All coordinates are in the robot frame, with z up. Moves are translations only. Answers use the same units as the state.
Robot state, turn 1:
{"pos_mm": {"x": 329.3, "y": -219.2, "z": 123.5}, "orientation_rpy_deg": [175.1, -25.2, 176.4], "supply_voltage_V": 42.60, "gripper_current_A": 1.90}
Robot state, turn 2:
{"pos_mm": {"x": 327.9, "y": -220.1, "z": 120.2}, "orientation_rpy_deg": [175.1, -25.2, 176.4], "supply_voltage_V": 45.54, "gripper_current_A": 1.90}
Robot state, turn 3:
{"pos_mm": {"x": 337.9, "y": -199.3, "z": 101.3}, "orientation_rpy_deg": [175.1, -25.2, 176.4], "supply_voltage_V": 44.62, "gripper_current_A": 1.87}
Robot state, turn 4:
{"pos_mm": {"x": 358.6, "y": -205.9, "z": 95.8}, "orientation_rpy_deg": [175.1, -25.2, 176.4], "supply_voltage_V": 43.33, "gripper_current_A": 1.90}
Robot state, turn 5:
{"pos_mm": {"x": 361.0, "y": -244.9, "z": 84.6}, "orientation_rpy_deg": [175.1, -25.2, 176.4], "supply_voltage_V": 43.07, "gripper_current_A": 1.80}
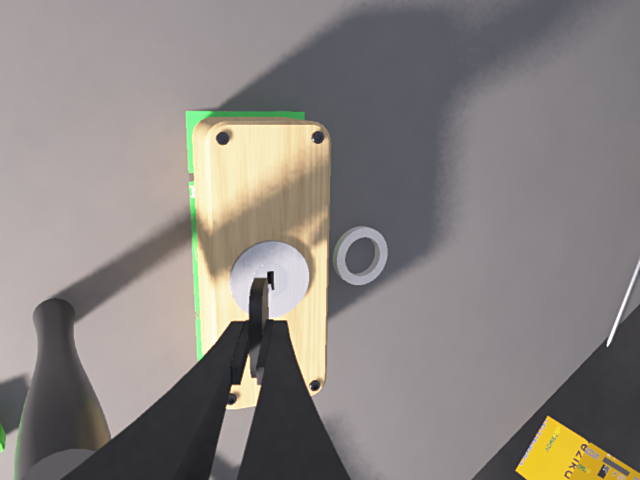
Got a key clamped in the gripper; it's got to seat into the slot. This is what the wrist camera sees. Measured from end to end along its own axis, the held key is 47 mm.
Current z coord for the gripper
84.6 mm
